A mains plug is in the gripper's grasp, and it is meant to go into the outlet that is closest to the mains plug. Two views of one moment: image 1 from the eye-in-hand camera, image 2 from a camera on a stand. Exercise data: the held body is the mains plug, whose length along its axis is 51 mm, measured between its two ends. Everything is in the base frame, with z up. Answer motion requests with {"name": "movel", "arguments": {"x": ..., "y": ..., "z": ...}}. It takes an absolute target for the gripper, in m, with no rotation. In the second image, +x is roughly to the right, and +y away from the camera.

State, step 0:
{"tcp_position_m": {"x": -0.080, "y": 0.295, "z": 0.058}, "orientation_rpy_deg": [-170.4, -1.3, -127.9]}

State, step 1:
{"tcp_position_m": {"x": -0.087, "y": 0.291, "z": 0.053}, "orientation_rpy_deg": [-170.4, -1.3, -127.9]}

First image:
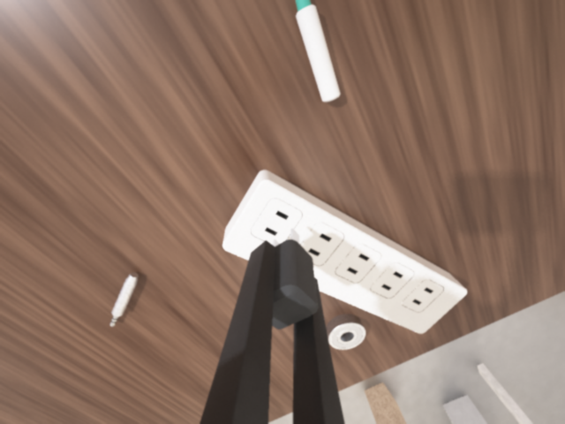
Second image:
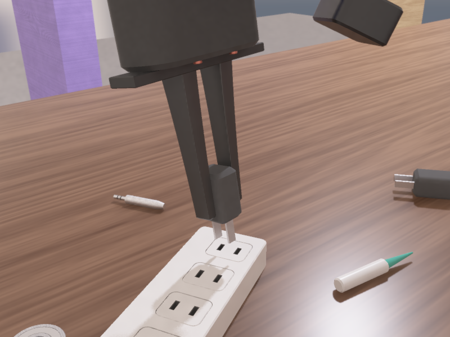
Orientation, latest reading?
[-170.4, -1.3, -127.9]

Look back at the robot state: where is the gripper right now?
{"x": -0.087, "y": 0.291, "z": 0.053}

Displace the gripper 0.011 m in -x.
{"name": "movel", "arguments": {"x": -0.098, "y": 0.291, "z": 0.053}}
